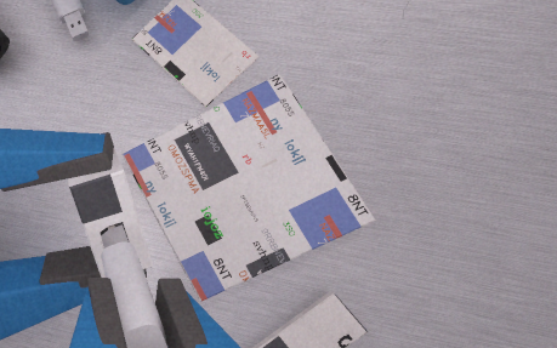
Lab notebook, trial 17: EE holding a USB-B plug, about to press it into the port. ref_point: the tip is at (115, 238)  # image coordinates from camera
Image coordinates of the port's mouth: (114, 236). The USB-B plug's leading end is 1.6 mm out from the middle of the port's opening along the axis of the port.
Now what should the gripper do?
Swing the USB-B plug's back end 2° away from the camera, pivoting on its tip. Roll it 3° clockwise, as seen from its back end. Then push it straight in.
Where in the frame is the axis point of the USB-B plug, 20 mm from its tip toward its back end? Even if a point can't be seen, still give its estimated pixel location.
(126, 278)
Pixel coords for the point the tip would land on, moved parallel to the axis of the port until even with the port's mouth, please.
(114, 236)
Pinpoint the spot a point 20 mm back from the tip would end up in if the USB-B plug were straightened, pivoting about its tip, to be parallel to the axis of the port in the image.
(128, 279)
